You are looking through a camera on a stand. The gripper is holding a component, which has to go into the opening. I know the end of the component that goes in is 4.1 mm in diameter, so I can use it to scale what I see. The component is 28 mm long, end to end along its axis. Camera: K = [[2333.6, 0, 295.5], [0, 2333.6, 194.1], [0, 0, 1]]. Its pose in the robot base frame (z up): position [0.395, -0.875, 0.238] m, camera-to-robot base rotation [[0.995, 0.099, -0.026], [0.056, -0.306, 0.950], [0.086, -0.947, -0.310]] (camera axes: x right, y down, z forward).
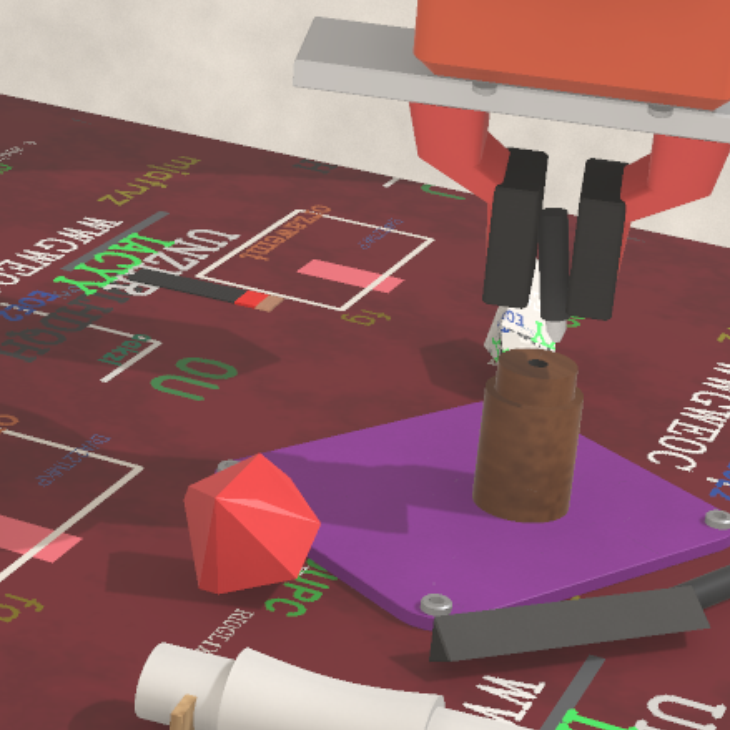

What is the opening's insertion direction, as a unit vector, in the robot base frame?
[0.00, 0.00, -1.00]
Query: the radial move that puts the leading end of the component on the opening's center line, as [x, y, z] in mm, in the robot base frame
[-2.6, 5.6, 0.0]
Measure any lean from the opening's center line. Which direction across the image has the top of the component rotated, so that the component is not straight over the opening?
Left
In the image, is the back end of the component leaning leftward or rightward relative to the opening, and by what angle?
Leftward, 8°
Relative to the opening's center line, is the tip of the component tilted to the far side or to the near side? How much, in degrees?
1° to the near side
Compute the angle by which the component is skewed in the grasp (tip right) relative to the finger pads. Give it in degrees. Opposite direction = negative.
8
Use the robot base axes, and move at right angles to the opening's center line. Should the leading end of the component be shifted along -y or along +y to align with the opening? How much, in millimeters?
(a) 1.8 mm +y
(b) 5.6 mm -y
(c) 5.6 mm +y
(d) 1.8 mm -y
c
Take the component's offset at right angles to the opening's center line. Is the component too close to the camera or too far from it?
Too close
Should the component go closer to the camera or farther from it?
Farther
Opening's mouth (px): (538, 363)
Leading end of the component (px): (556, 340)
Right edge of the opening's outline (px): (548, 364)
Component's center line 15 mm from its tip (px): (554, 272)
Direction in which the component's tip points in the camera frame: [0.06, 0.96, 0.28]
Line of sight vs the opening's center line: 68°
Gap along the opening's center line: 7.6 mm
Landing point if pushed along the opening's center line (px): (551, 374)
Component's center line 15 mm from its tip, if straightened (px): (565, 273)
